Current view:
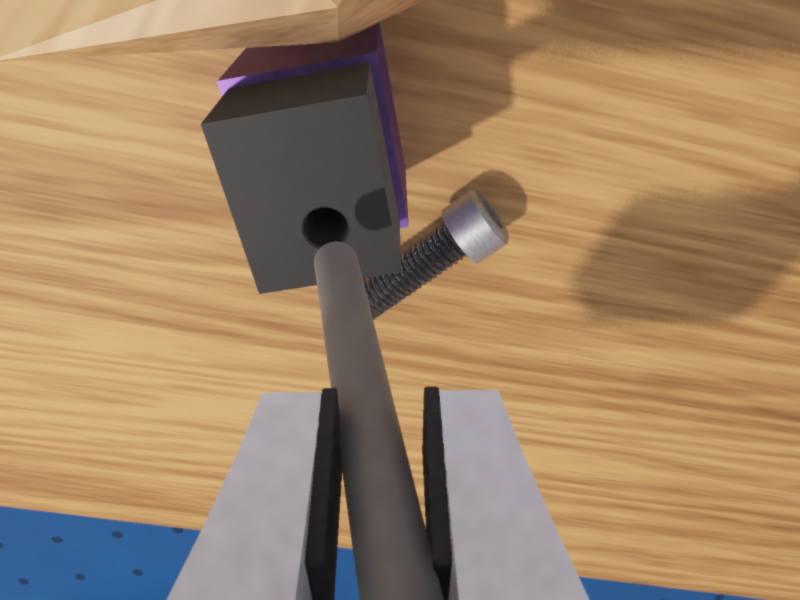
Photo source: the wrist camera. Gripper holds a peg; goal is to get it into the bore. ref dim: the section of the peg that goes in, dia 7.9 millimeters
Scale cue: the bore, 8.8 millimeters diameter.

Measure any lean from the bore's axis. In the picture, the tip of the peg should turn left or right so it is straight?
right
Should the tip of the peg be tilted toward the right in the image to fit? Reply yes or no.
yes
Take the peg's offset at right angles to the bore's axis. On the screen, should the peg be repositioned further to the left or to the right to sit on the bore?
It should be repositioned further to the left.
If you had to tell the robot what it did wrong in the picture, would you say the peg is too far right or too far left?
I'd say it's too far right.
